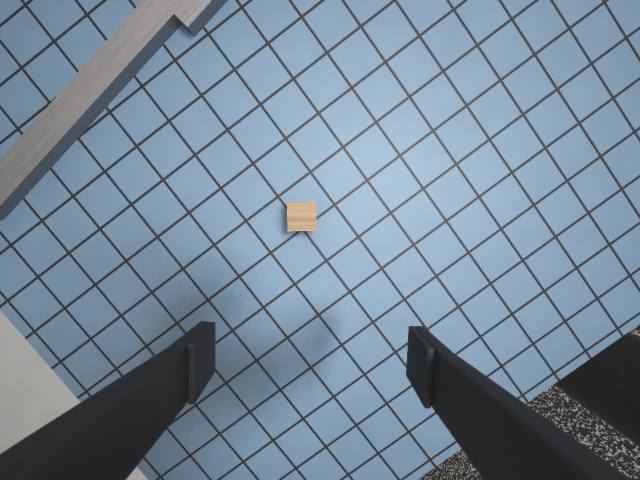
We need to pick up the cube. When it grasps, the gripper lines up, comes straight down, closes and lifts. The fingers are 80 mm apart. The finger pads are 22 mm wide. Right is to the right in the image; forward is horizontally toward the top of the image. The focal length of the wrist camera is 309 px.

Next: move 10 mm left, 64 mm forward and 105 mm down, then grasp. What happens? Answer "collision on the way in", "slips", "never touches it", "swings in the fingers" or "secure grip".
secure grip

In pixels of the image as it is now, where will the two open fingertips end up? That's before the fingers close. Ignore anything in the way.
(245, 201) and (353, 204)

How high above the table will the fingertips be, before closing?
8 mm

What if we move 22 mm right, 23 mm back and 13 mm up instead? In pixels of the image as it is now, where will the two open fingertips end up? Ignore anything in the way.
(264, 417) and (471, 421)

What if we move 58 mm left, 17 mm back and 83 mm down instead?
(169, 320) and (286, 322)

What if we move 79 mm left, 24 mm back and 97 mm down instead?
(151, 321) and (260, 324)
